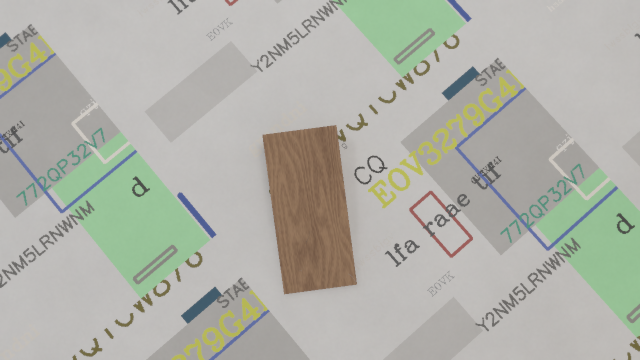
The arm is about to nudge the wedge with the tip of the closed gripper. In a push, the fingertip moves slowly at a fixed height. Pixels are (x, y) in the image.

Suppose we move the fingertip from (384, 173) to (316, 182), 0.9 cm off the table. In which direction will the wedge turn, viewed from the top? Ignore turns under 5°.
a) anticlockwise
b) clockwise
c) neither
a
